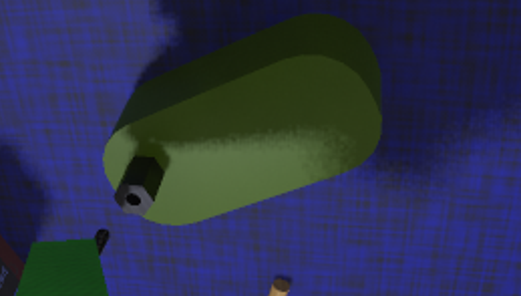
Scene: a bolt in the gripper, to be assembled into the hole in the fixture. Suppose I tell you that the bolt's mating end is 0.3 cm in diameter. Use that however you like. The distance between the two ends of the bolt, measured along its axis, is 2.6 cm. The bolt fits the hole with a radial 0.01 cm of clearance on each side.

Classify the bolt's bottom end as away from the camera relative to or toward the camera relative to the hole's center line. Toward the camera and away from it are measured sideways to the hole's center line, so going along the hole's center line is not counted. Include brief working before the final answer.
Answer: Tip at (103, 234), hole at (133, 199)
Gap along the axis ≈ 6.0 mm
Pushed straight in, it lands at (111, 216)
Its miss has a component of 24.4 px away from the camera
Scale that way ≈ 3.52 px/mm
Offset = 24.4 / 3.52 = 6.9 mm
=> Away
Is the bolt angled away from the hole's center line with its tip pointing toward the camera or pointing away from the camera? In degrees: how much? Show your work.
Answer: If it were straight, the bolt would be seen about 44° from end-on
It's seen about 24° from end-on
Its rear end leans 44 - 24 = 20° toward the camera, so its tip points away from the camera
=> Away, 20 deg
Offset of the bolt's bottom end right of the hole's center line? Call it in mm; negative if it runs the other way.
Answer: -2.9
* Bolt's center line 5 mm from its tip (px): (98, 243)
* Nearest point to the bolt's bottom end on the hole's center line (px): (125, 217)
